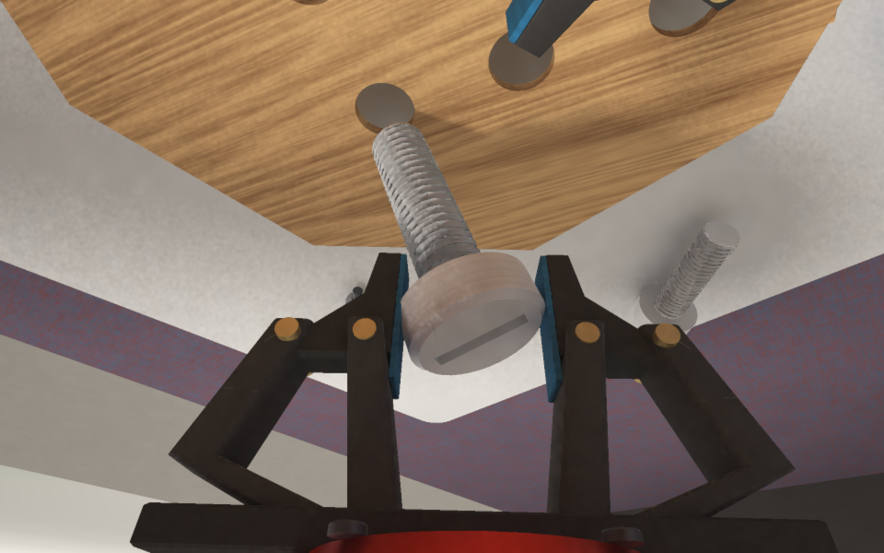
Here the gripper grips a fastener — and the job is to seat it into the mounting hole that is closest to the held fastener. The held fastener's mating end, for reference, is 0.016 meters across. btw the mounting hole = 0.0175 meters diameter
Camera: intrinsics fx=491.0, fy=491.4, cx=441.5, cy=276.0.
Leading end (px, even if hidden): (397,145)
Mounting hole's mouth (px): (385,110)
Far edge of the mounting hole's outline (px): (381,135)
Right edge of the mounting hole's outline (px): (414,116)
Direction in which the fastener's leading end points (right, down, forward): [-0.31, -0.75, 0.59]
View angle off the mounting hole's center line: 33.9°
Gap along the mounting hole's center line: 9 mm
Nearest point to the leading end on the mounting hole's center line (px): (381,129)
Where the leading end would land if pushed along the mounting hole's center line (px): (400,126)
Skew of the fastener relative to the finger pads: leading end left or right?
Left
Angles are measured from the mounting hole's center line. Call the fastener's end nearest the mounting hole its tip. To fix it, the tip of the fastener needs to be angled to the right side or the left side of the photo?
It needs to be angled to the right side.
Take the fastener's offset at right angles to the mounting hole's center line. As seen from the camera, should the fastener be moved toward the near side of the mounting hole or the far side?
near
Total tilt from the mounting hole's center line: 19.5°
